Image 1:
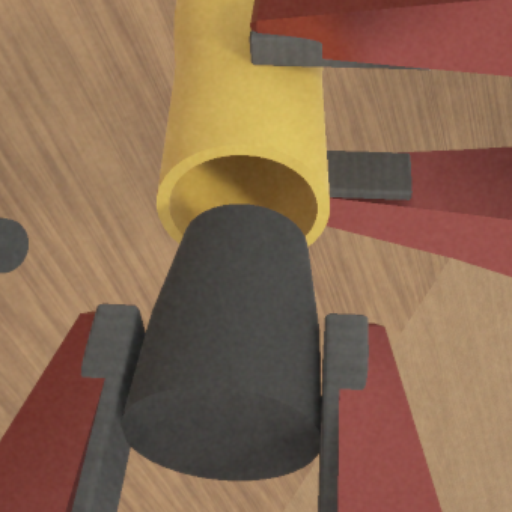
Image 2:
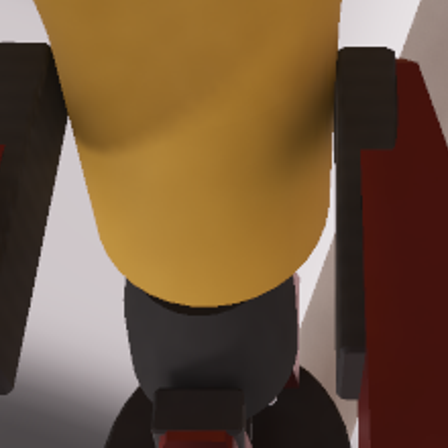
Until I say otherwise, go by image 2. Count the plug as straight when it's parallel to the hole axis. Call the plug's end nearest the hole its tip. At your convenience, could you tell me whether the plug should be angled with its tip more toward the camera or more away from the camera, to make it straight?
Away
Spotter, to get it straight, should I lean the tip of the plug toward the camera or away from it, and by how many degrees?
Away from the camera, 4°
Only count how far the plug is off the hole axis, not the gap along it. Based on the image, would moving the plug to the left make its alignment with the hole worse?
Yes
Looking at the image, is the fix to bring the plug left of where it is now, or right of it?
The fix is to bring it right.
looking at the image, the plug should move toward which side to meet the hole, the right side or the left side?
the right side
